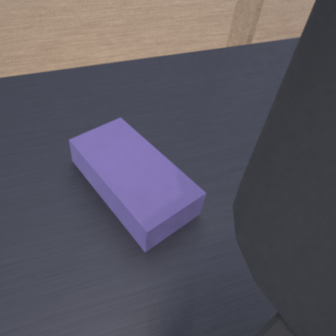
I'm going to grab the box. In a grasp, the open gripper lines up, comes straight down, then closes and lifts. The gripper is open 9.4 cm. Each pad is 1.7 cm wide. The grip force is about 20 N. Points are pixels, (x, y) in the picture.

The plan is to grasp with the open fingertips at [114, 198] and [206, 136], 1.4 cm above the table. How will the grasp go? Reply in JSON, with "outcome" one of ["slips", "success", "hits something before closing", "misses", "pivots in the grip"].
{"outcome": "hits something before closing"}
